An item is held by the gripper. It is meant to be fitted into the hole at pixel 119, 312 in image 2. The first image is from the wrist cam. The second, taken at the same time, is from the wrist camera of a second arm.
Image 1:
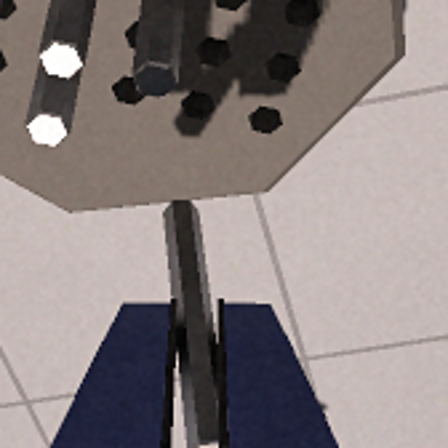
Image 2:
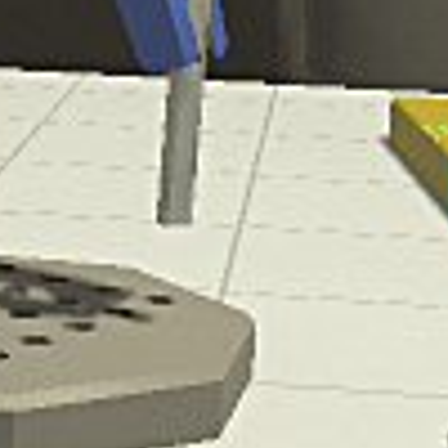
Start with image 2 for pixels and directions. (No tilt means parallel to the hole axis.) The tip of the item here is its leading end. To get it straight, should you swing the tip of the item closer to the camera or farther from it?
farther

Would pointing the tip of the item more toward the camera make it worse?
Yes

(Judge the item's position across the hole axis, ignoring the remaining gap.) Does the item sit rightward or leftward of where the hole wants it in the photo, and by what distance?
Rightward, 7 mm

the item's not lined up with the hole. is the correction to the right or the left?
to the left

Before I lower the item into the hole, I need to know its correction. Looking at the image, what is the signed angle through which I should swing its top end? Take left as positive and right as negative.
2°

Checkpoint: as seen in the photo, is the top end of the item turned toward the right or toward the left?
right

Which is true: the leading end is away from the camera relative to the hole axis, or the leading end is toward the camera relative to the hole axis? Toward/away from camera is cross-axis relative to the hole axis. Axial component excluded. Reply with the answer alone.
Toward

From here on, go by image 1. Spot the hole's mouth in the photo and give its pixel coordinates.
(198, 105)

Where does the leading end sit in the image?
(180, 210)

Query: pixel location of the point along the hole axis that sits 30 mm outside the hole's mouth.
(190, 237)

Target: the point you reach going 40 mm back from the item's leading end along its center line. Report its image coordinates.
(205, 420)

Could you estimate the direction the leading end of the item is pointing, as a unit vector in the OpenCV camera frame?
[-0.10, -0.65, 0.76]

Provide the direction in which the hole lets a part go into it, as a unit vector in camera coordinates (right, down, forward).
[0.02, -0.65, 0.76]

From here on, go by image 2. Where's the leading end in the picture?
(173, 225)

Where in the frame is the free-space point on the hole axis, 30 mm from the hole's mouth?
(128, 110)

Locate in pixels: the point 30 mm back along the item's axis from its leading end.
(191, 14)

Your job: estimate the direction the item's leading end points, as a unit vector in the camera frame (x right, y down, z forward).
[-0.08, 0.99, 0.12]

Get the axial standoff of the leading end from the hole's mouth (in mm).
14 mm

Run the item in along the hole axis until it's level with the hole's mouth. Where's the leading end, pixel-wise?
(168, 323)

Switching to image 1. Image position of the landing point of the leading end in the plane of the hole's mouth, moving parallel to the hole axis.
(184, 150)

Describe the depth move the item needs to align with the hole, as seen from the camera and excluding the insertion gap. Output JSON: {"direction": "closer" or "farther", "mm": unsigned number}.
{"direction": "closer", "mm": 8}
